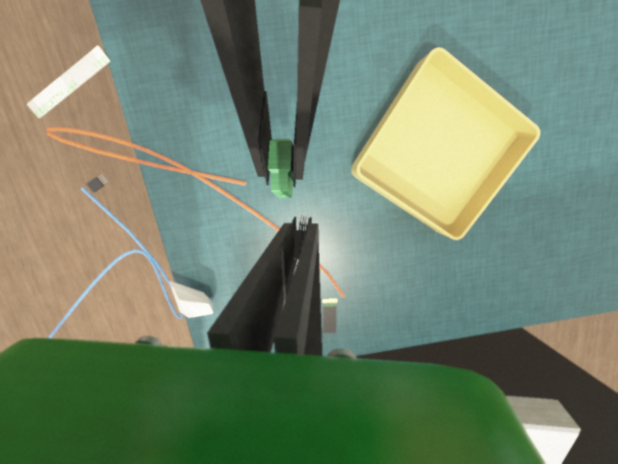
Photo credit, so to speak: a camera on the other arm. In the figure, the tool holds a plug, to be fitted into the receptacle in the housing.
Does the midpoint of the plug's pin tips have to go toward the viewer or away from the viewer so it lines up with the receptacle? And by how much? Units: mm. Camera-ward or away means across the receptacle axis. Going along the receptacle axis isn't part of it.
Can't tell exactly from this view: probably between 3 mm toward and 7 mm away. I'd look again from closer, or from another side.

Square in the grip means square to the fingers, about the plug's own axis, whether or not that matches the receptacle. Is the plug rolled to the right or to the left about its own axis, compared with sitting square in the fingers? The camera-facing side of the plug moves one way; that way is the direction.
Left

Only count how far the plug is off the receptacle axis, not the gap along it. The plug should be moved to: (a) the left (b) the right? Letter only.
a

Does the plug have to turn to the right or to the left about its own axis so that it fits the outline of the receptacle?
Right
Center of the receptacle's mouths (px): (282, 194)
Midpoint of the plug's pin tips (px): (304, 216)
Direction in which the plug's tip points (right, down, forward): [0.07, -0.99, 0.09]

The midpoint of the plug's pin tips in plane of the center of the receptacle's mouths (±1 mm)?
No
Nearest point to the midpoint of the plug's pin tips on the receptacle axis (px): (281, 215)
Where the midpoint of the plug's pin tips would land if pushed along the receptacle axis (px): (305, 194)
